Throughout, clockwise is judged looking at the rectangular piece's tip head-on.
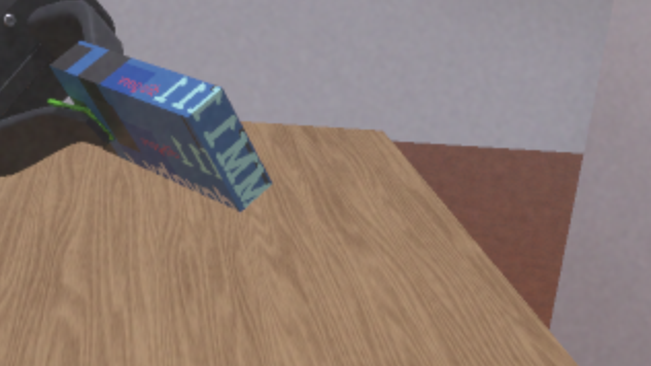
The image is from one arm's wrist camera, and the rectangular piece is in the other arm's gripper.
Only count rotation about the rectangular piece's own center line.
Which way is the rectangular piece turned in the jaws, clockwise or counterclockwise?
Clockwise
